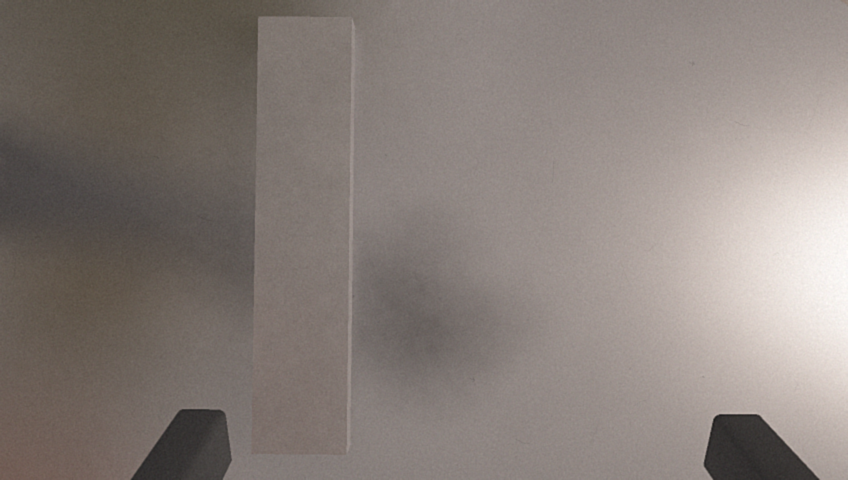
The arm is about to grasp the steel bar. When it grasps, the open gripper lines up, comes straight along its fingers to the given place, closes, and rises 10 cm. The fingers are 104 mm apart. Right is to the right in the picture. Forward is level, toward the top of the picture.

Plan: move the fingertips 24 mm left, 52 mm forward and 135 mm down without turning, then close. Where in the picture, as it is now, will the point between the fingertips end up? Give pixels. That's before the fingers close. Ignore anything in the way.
(394, 227)

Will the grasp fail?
Yes.

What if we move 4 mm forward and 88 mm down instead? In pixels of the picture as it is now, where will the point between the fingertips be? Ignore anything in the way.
(449, 348)

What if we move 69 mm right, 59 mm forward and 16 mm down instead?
(736, 179)

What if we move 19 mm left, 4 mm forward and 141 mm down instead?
(405, 326)

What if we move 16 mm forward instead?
(468, 363)

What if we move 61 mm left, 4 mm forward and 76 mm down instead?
(280, 352)

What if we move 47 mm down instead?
(455, 384)

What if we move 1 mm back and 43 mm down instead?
(456, 389)

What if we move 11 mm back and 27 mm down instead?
(460, 444)
